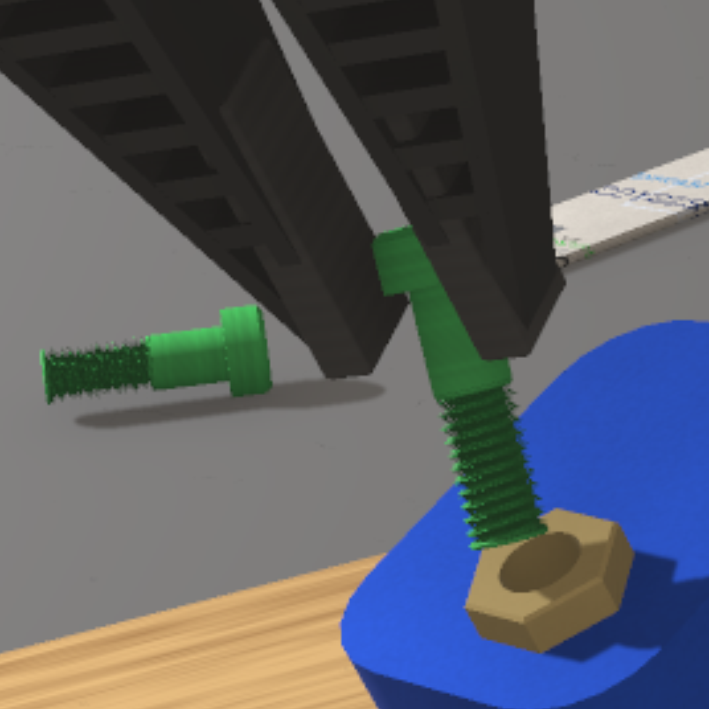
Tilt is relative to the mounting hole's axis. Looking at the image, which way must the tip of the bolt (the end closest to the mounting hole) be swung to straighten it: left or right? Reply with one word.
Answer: right
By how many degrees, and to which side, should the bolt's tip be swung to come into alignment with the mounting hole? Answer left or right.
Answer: 15 degrees, right
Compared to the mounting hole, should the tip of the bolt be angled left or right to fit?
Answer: Right.
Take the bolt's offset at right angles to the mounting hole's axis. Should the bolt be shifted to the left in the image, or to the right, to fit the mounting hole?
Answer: It should be shifted to the right.
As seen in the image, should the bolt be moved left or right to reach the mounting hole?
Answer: Right
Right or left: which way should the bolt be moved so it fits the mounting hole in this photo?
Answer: right
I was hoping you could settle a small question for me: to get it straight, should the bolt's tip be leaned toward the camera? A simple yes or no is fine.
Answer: No
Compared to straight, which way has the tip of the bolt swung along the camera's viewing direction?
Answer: Toward the camera
